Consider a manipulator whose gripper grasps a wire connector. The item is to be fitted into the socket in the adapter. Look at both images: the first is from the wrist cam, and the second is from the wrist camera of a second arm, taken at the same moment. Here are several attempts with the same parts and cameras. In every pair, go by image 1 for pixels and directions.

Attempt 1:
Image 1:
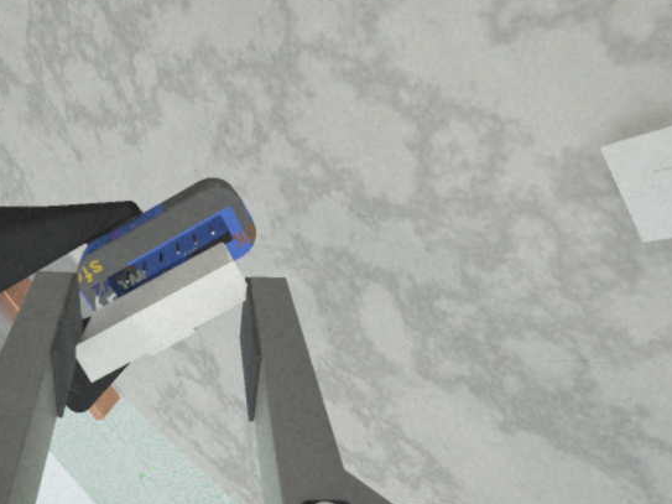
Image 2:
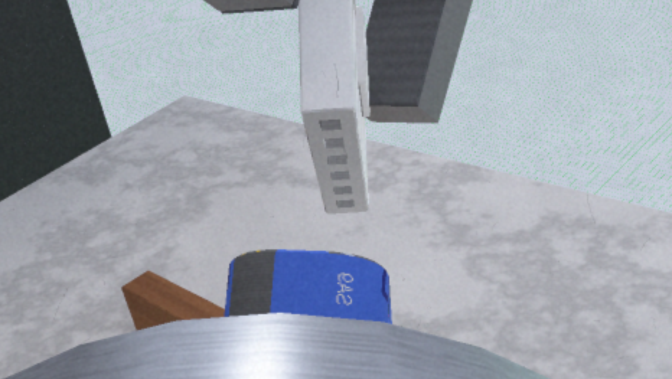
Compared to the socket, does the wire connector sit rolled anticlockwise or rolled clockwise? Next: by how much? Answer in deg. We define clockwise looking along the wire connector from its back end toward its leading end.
1° clockwise

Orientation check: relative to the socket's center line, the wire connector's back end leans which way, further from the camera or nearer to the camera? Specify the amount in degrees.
5° nearer

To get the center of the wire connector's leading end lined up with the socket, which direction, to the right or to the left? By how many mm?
2.1 mm right

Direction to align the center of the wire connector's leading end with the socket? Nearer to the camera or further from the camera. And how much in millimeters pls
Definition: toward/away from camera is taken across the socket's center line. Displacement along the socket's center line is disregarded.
1.0 mm nearer

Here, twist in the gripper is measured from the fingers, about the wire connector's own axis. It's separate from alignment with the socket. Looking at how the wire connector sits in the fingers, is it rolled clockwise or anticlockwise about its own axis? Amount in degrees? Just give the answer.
31° anticlockwise
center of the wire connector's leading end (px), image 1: [165, 290]
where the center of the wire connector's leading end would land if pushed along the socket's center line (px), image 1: [163, 263]

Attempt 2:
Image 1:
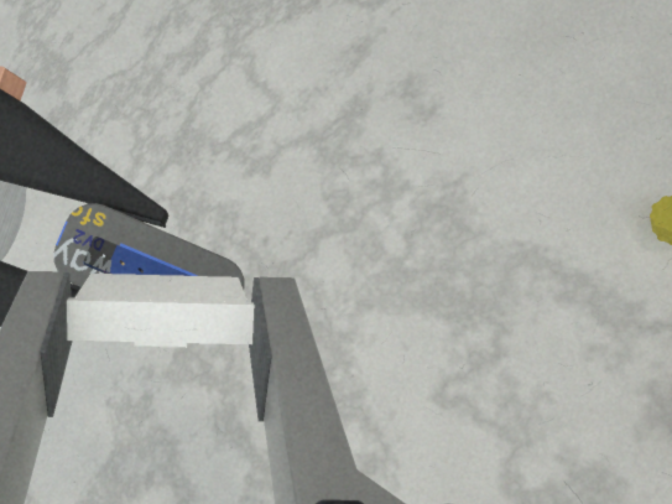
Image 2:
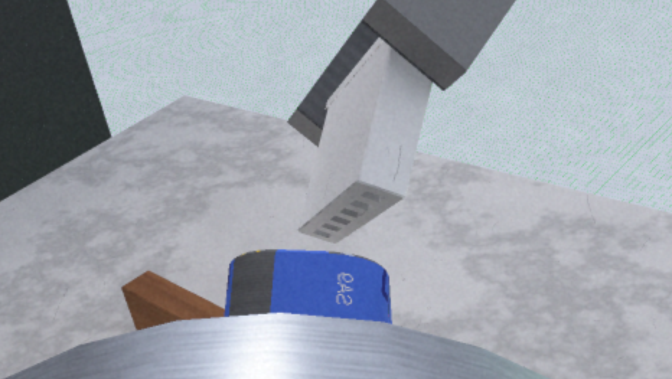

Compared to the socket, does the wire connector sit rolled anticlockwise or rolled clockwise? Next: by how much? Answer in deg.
22° anticlockwise

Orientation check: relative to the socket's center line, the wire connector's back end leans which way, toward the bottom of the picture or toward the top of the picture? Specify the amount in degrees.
7° down

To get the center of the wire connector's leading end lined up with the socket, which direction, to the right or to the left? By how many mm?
1.2 mm left

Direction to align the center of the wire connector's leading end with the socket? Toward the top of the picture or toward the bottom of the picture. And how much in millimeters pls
2.1 mm up

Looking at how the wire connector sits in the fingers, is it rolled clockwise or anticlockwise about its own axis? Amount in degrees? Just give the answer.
0°
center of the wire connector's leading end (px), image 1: [164, 290]
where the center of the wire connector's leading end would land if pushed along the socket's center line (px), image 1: [156, 283]

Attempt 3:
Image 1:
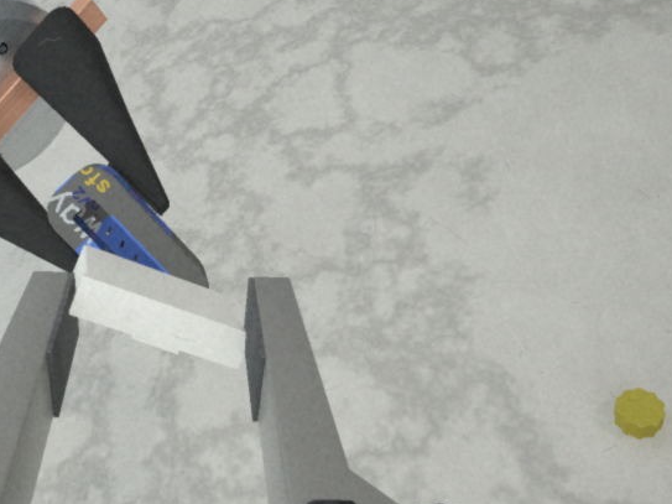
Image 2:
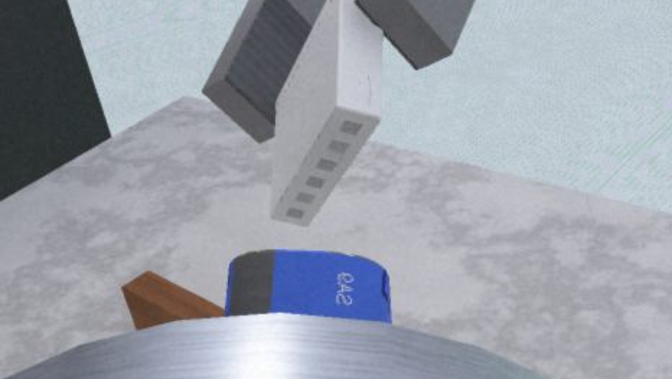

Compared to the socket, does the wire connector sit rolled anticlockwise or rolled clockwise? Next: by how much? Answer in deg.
25° anticlockwise

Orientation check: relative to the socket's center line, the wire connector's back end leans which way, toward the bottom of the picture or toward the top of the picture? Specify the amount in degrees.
4° down

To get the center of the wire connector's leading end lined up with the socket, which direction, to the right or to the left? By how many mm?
6.8 mm left

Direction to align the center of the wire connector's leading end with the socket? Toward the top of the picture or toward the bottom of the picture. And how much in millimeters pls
1.5 mm up

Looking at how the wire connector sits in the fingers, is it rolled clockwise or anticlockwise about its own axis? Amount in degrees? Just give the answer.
22° clockwise
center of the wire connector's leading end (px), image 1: [149, 284]
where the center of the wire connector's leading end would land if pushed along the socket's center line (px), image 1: [150, 260]

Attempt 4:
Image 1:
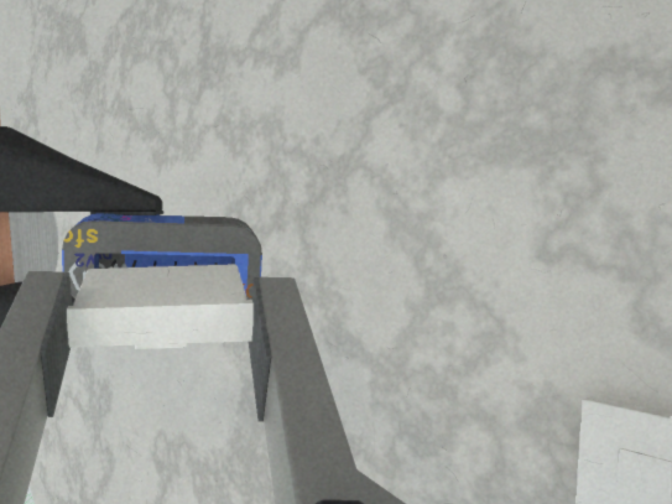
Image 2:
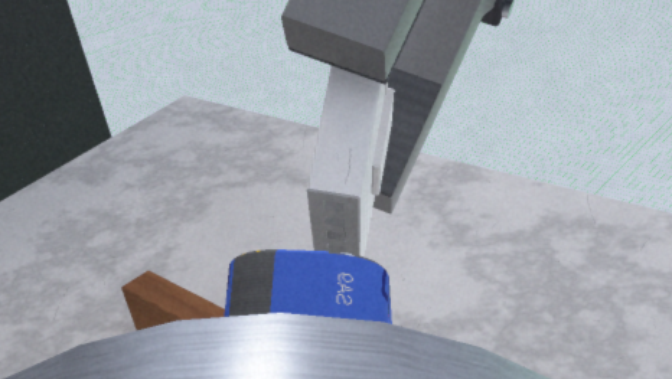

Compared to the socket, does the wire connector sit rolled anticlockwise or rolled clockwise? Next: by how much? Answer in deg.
3° anticlockwise

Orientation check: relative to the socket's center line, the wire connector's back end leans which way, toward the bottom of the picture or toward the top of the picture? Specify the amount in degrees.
6° down

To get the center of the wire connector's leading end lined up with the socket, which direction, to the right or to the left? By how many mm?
0.0 mm

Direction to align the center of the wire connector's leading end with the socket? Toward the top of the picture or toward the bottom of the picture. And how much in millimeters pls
0.2 mm up

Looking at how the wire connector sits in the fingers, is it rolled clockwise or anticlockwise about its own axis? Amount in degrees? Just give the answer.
3° anticlockwise
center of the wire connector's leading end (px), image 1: [162, 281]
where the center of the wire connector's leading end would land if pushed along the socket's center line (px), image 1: [164, 271]

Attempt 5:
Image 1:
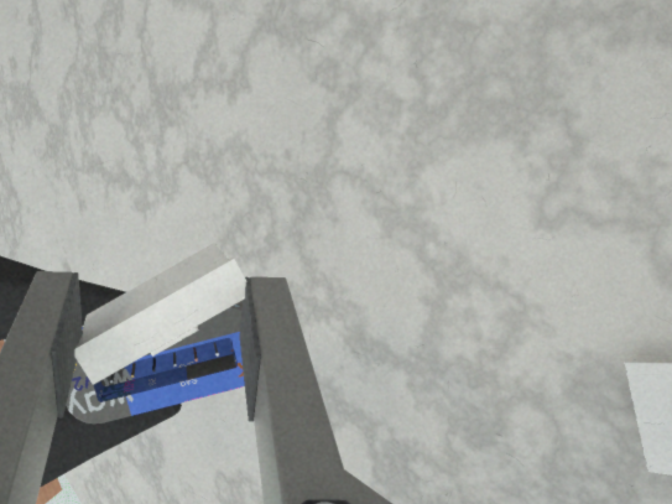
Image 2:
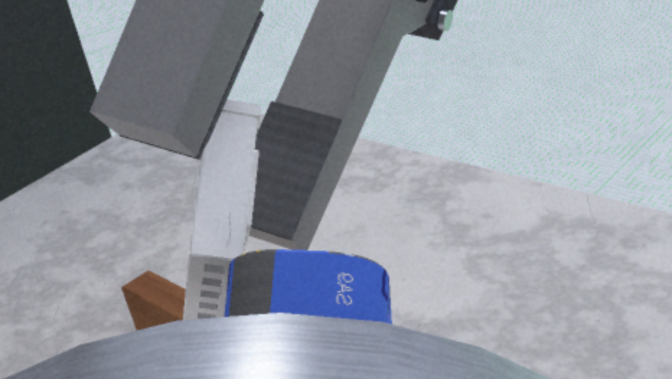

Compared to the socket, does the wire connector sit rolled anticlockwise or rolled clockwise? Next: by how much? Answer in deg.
15° anticlockwise

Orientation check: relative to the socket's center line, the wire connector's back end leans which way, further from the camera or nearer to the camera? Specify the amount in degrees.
1° nearer

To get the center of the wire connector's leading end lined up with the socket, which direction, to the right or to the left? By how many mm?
2.0 mm right

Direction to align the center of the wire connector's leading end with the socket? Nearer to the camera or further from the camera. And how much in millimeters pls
22.3 mm further

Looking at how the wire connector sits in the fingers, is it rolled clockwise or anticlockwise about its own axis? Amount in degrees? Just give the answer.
31° anticlockwise
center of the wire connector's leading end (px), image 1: [158, 292]
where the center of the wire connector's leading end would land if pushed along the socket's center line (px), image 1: [158, 290]
